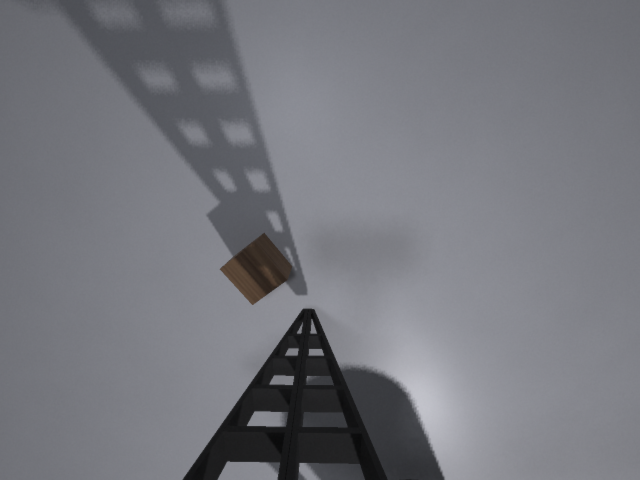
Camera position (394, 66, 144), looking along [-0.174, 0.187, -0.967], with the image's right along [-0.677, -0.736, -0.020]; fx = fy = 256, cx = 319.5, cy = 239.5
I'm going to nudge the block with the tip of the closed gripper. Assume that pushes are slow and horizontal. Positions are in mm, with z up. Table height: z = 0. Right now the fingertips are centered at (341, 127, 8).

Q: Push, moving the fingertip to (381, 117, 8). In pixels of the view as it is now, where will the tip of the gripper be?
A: (273, 253)

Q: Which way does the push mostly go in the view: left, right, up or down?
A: up

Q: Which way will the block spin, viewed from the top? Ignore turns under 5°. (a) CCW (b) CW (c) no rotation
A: a

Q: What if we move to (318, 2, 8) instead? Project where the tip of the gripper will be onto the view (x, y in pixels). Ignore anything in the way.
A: (516, 197)
